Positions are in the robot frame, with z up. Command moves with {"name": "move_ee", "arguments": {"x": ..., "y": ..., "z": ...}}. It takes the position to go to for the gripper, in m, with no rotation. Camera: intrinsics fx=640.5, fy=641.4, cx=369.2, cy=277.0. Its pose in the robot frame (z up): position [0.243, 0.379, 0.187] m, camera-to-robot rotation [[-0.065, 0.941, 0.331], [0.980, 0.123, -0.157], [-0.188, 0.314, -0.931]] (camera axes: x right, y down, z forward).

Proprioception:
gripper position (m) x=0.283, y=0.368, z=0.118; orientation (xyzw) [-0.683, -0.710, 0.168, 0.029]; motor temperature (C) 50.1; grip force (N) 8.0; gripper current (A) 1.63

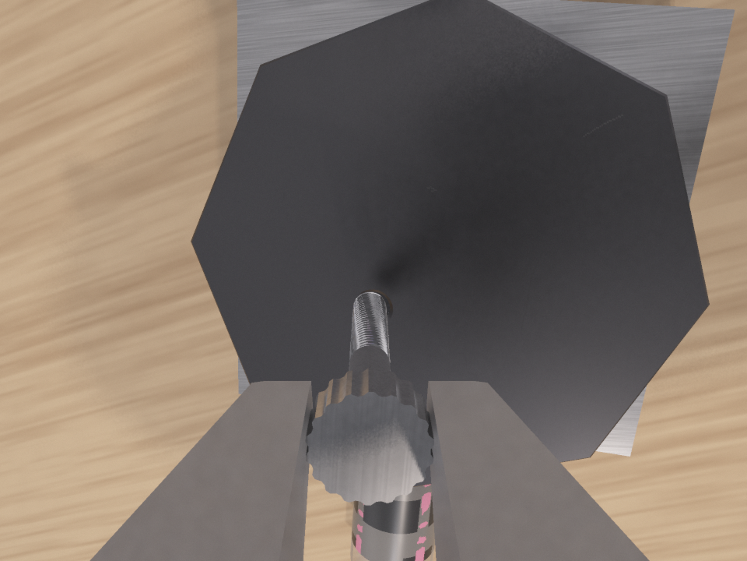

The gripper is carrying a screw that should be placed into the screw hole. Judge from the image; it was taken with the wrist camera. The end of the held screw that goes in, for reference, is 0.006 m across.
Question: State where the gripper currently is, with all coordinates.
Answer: x=0.283, y=0.368, z=0.118
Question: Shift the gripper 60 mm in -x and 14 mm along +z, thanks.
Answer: {"name": "move_ee", "arguments": {"x": 0.223, "y": 0.368, "z": 0.132}}
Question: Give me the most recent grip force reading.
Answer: 8.0 N
